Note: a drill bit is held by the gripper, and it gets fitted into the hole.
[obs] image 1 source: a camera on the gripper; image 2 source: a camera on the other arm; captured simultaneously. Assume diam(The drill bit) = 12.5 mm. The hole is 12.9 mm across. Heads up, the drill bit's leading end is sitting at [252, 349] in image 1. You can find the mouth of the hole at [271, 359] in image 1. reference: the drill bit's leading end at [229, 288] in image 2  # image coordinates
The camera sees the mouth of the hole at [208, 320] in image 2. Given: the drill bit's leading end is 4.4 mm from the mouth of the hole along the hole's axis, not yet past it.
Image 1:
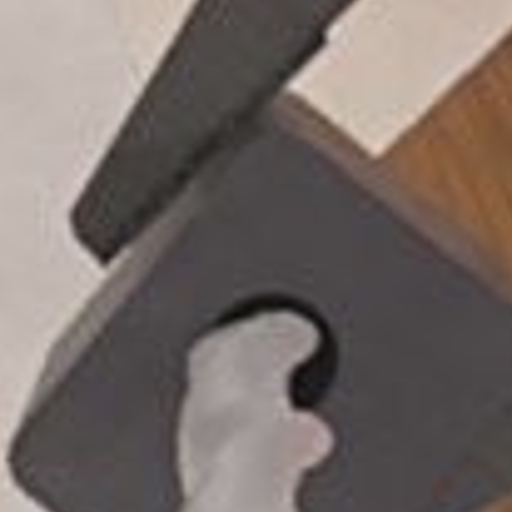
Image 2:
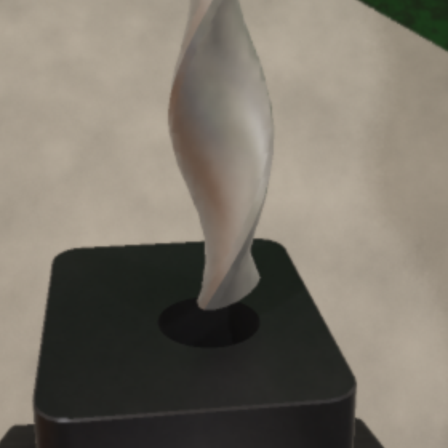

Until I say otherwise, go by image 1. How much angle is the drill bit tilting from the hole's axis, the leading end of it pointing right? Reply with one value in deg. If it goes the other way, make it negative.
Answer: -1
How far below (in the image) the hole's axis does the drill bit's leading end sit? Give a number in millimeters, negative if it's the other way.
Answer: -1.8
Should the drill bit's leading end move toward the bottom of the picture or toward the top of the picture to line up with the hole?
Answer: Down
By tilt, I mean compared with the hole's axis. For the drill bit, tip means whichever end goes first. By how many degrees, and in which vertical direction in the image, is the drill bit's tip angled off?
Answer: 3° up
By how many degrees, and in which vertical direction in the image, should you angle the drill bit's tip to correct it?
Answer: 3° down
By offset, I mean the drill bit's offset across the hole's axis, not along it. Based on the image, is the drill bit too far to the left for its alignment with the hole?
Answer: Yes
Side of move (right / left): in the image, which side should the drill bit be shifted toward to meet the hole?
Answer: Right
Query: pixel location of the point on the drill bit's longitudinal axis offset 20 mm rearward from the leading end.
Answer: [254, 411]
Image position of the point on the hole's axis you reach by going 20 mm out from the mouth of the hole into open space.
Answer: [272, 406]
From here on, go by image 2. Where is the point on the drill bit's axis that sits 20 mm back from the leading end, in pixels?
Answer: [221, 133]
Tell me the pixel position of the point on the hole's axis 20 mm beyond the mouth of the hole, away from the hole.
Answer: [208, 170]
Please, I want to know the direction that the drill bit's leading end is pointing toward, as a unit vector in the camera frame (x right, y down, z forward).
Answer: [0.06, 0.97, 0.25]
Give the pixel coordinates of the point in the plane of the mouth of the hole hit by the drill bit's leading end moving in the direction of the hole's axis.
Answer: [229, 320]
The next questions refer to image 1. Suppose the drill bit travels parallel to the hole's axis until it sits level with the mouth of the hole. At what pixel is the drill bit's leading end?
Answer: [252, 340]
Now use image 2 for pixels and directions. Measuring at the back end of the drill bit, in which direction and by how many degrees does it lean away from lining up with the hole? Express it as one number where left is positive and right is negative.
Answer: +3°
